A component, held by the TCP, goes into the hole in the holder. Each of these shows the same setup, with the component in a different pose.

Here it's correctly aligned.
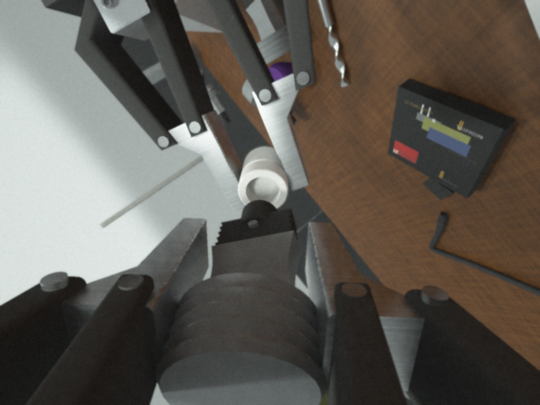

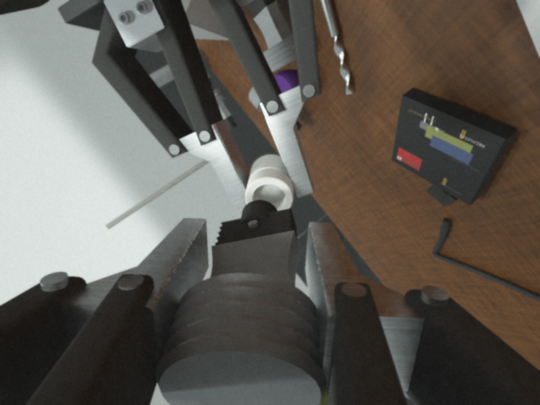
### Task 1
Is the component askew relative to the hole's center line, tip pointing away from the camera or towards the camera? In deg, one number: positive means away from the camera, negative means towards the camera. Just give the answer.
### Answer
0
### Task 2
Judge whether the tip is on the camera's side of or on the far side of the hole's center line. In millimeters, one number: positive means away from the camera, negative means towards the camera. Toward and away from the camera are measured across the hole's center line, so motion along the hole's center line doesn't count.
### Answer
-4.5
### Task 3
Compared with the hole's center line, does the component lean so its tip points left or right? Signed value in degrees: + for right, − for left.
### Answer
-1
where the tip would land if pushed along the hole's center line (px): (263, 189)
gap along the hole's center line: 18.2 mm

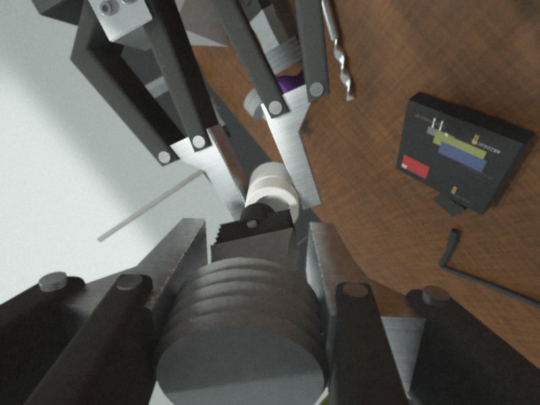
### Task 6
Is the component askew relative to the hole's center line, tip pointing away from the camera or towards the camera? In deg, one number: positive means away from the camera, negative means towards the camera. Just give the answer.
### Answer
+3
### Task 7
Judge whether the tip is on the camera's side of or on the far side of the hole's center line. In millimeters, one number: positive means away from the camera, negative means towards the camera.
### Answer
+1.3
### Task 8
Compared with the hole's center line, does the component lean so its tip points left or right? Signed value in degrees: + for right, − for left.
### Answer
0
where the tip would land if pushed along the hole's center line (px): (259, 213)
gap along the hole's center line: 3.2 mm

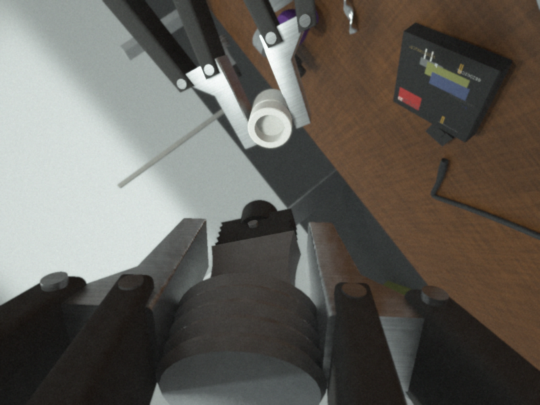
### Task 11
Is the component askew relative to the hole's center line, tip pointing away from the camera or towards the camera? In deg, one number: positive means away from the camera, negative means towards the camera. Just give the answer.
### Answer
+7
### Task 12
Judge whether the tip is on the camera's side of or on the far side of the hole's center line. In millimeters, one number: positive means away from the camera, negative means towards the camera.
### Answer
+9.2
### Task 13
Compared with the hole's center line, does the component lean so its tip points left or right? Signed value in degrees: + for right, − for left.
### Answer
-1
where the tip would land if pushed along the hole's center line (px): (269, 146)
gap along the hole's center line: 48.4 mm

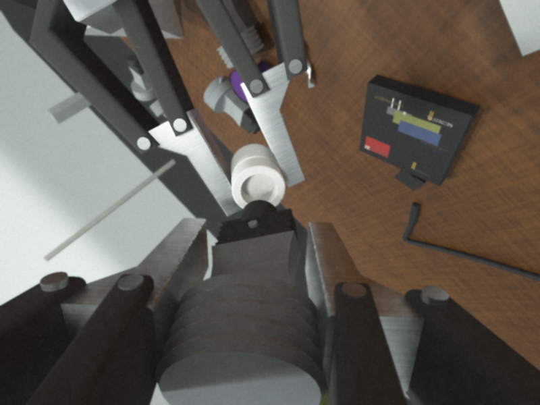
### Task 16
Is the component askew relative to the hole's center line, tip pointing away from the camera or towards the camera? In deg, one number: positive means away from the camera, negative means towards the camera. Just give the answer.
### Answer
-1
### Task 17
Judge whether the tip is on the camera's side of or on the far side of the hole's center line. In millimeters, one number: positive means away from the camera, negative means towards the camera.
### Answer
+5.2
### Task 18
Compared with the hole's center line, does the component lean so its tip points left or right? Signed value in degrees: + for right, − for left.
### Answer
+10
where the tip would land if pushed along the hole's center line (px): (258, 202)
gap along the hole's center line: 8.4 mm

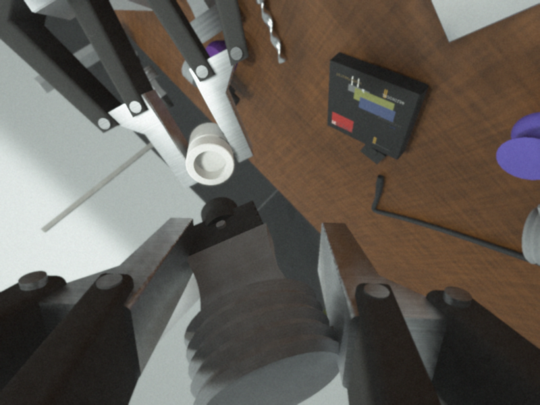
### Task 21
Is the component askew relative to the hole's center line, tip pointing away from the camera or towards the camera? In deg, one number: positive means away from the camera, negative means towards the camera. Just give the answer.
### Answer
-2
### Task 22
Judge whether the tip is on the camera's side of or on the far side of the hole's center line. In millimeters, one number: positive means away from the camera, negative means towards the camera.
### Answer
+1.9
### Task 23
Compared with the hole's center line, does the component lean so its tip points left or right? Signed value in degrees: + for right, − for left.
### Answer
-11
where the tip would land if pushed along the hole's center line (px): (219, 169)
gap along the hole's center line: 29.5 mm

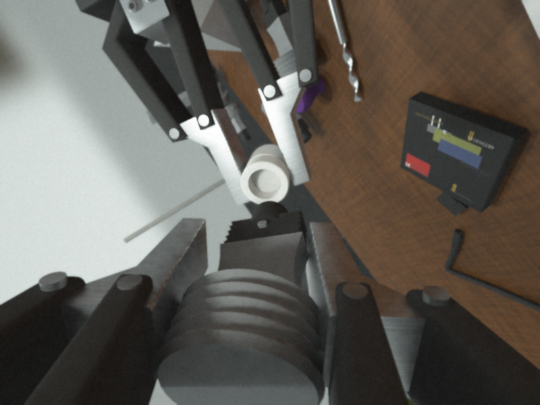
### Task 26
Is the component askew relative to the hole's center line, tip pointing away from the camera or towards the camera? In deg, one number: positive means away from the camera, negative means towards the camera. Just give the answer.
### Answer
-3
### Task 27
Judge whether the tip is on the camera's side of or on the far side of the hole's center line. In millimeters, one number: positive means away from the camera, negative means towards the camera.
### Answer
+1.2
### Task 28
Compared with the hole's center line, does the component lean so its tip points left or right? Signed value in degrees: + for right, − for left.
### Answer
-1
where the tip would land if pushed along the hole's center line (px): (276, 190)
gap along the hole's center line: 20.5 mm

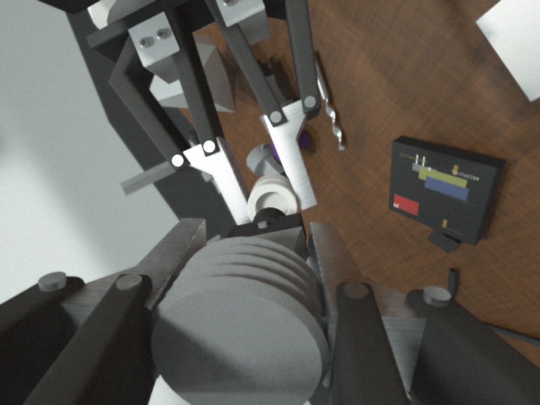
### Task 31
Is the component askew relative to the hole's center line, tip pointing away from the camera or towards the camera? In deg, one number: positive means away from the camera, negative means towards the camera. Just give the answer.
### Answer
-5
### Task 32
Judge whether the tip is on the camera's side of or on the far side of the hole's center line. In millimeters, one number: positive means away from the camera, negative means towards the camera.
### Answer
+2.0
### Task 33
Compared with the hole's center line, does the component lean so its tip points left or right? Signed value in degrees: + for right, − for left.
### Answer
+4
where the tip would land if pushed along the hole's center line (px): (272, 212)
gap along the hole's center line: 12.4 mm
